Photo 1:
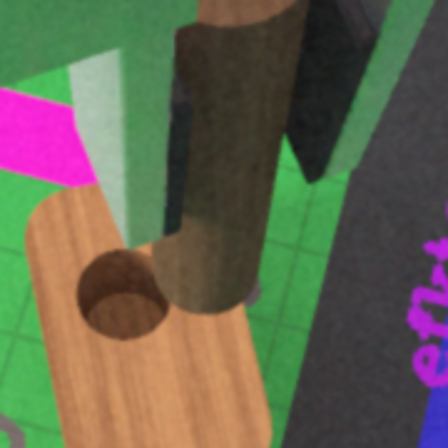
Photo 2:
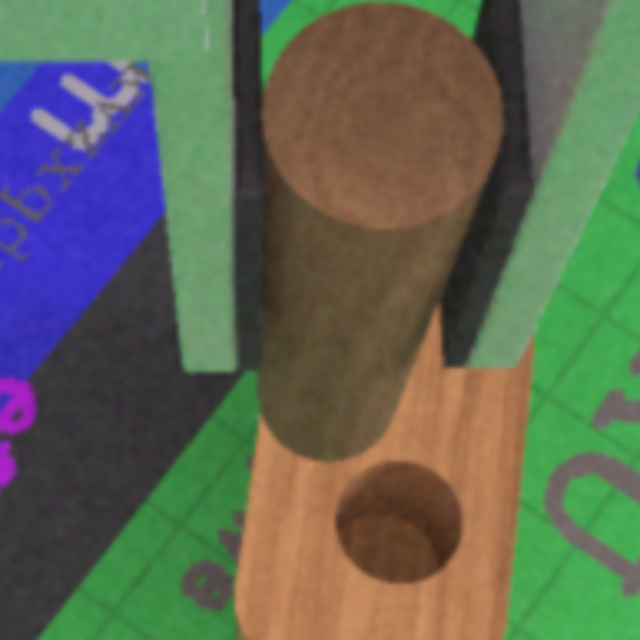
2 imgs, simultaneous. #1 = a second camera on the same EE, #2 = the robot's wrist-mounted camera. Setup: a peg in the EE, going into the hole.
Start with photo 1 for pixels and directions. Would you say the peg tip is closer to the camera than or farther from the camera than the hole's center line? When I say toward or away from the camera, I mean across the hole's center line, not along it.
Closer
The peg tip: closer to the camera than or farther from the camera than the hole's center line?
Closer
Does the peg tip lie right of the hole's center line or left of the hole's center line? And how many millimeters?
10.2 mm right
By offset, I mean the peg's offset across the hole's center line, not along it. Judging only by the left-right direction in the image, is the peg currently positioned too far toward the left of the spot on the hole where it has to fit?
No
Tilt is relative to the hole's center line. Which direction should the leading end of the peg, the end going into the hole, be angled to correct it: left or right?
left
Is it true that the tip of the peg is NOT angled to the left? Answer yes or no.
yes
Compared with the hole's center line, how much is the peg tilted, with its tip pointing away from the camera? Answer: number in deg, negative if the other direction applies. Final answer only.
-4.9
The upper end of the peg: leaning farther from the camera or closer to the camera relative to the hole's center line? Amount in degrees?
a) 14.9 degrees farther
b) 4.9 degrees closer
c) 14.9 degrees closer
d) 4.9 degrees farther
d
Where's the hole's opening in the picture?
[124, 294]
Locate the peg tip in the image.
[206, 265]
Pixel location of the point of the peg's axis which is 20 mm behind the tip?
[211, 186]
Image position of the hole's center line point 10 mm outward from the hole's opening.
[123, 271]
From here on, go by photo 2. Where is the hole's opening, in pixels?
[399, 521]
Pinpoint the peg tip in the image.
[327, 393]
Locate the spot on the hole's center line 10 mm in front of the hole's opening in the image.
[409, 494]
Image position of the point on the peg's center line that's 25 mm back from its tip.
[345, 303]
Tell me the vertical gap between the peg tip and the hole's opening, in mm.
20.9
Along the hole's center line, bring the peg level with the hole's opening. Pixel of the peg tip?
[316, 464]
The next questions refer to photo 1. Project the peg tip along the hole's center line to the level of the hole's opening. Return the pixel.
[197, 314]
